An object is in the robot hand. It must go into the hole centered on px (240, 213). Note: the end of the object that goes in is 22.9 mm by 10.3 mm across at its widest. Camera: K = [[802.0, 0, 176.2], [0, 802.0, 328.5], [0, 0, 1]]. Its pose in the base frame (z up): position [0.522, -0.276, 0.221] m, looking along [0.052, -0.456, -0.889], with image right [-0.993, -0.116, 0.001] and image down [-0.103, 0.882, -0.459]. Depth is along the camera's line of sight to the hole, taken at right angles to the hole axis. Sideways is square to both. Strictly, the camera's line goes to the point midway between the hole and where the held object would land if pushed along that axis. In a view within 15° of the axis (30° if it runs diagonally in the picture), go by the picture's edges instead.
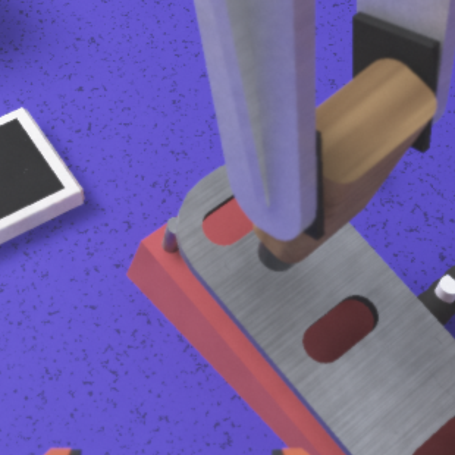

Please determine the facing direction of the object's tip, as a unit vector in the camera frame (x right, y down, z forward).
[-0.09, 0.29, 0.95]
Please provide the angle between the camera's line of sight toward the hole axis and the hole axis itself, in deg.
29 degrees
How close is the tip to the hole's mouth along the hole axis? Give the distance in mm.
11.2 mm
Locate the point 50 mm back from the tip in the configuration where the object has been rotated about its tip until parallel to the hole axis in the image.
(363, 130)
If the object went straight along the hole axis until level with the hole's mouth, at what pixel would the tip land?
(283, 256)
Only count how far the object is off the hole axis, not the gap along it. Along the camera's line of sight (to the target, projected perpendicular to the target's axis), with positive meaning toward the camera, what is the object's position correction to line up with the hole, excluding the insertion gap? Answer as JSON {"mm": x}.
{"mm": -5.4}
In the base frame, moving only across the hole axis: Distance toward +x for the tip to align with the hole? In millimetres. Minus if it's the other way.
12.5
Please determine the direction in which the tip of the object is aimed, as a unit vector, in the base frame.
[0.11, -0.17, -0.98]
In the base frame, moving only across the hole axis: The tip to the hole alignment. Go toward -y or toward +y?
-y
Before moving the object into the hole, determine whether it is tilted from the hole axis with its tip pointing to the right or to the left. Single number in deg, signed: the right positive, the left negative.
1
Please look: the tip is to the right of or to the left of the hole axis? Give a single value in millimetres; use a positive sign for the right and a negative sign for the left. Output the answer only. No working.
15.5
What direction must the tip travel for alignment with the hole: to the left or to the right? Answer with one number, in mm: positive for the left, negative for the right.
15.5
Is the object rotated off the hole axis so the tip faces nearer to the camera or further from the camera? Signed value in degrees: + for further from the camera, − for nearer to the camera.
2
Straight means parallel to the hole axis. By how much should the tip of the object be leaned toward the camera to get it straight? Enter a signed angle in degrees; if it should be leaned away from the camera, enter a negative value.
2°
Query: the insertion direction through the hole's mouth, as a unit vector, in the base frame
[0.14, -0.14, -0.98]
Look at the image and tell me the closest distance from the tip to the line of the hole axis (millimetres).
16.4 mm
